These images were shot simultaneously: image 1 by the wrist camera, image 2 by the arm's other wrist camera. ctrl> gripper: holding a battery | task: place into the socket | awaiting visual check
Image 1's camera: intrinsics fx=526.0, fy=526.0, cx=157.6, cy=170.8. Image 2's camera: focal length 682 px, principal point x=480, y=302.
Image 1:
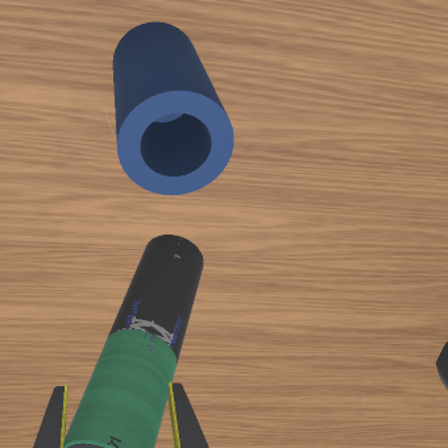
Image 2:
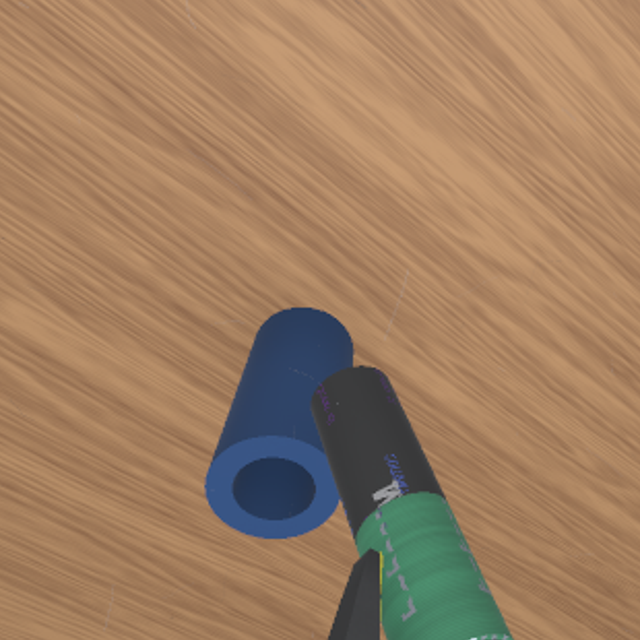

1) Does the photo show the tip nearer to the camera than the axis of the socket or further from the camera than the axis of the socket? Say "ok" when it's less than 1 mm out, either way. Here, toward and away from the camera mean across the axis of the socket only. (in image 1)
further
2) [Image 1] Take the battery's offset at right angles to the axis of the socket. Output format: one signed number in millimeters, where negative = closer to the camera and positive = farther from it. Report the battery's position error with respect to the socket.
34.8
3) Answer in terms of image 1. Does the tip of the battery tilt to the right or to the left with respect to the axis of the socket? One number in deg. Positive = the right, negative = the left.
+20
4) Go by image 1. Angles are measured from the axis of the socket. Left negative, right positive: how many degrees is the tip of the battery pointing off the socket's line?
20°
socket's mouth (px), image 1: x=176, y=145
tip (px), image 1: x=174, y=257
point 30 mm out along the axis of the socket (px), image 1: x=192, y=207
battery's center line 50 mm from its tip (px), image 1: x=123, y=403
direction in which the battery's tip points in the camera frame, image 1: [0.25, -0.52, 0.82]
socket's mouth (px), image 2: x=274, y=489
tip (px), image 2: x=351, y=396
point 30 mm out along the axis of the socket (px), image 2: x=252, y=589
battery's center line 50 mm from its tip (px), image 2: x=429, y=590
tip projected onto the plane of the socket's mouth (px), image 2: x=352, y=385
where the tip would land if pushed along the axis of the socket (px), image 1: x=172, y=247
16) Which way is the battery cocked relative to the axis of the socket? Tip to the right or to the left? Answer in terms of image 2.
left
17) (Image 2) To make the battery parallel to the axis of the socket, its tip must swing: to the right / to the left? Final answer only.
right
